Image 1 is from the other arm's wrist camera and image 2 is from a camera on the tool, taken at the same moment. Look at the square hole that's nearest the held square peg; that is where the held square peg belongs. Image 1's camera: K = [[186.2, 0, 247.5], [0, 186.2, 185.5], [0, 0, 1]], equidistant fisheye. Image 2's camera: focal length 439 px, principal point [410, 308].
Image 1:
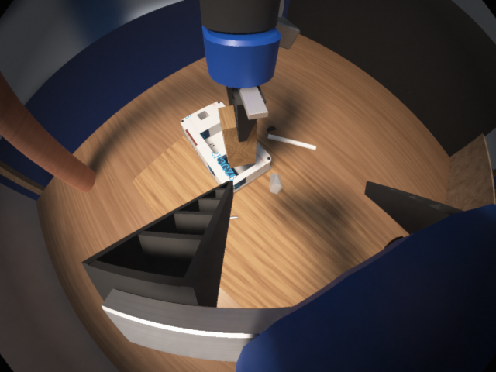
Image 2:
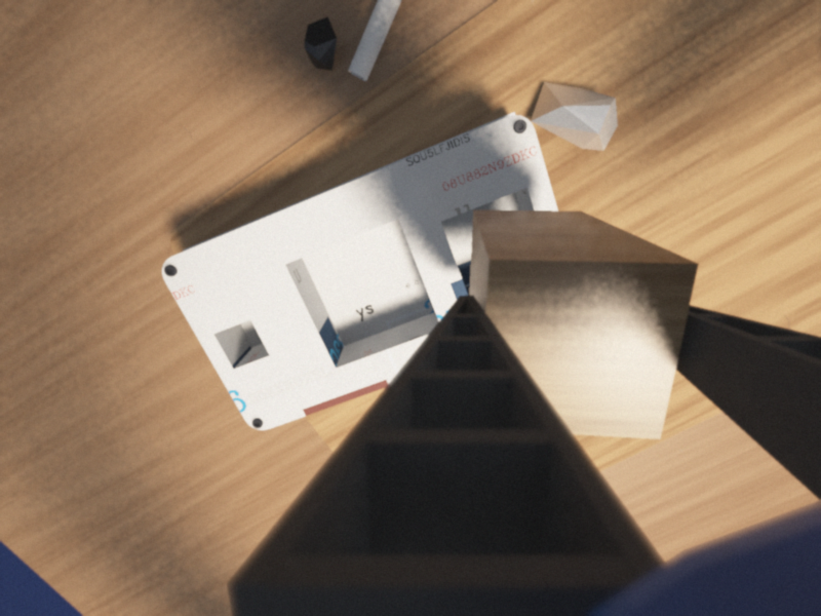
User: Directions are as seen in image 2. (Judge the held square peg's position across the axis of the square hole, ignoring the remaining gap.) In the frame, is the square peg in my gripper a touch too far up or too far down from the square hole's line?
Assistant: down

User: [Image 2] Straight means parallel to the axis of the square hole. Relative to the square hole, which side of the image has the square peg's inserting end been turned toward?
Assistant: Right

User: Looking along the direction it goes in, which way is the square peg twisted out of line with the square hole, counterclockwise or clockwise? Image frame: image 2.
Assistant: It's twisted 21° clockwise out of line.

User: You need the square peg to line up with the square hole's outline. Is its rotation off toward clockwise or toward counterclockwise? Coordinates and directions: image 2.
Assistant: It's off toward clockwise.

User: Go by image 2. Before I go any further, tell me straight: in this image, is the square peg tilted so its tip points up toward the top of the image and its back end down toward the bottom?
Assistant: Yes

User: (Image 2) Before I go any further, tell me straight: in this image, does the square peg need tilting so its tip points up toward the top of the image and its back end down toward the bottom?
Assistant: No

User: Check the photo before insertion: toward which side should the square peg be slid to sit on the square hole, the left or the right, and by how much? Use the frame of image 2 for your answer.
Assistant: The left, 4.0 mm
